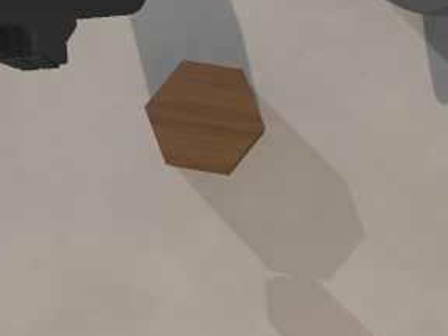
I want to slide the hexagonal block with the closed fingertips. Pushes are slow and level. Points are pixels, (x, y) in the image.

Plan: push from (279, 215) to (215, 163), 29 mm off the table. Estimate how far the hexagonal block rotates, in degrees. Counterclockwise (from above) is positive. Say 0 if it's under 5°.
-24

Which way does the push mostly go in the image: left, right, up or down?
left
